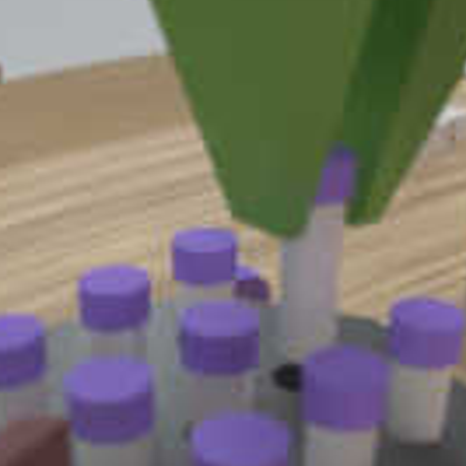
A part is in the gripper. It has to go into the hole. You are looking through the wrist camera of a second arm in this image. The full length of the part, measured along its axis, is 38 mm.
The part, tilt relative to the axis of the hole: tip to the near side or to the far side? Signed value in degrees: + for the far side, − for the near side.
0

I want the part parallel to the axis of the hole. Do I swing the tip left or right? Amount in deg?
0°

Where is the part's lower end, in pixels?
(305, 351)

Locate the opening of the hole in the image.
(302, 377)

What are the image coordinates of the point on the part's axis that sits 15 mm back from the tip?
(310, 277)

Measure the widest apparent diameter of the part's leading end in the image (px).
51

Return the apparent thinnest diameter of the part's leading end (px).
24

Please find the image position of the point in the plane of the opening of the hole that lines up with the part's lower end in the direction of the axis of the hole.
(304, 376)

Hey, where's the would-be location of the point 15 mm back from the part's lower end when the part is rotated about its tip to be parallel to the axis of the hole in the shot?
(309, 276)
